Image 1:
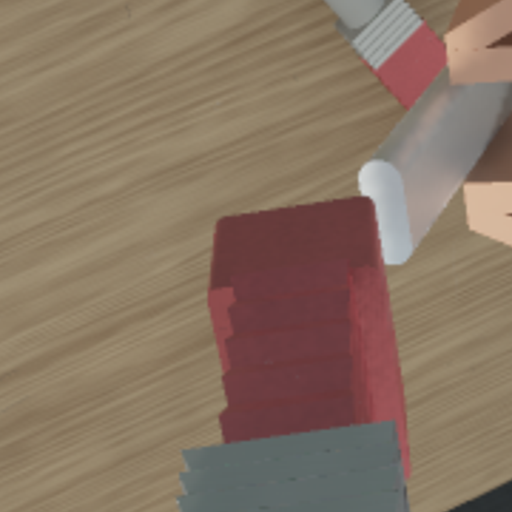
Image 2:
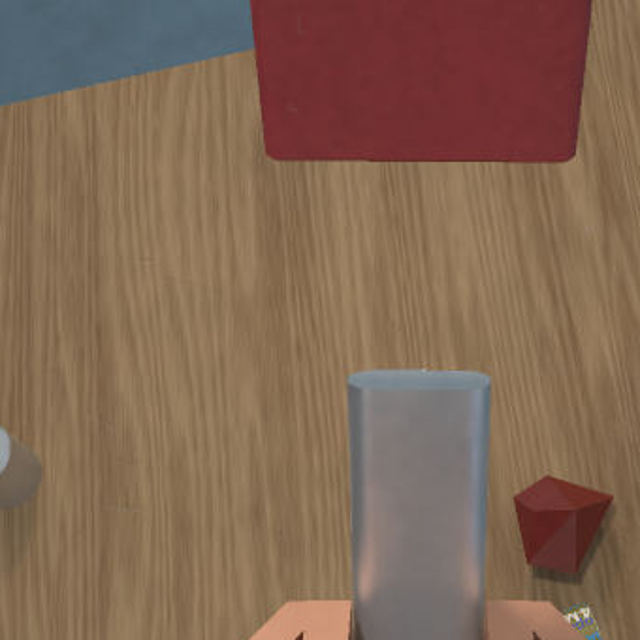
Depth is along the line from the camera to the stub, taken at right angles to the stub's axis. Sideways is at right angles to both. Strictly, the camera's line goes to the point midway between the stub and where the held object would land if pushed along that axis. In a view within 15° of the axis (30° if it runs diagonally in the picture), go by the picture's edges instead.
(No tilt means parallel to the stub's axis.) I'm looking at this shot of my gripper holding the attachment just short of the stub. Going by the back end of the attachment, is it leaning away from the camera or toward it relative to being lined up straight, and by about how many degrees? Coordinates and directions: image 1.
Toward the camera, 15°
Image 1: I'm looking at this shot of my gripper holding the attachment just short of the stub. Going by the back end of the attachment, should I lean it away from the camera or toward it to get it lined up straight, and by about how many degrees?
Away from the camera, 15°
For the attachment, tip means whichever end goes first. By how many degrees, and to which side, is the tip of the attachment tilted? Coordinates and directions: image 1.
16° to the left
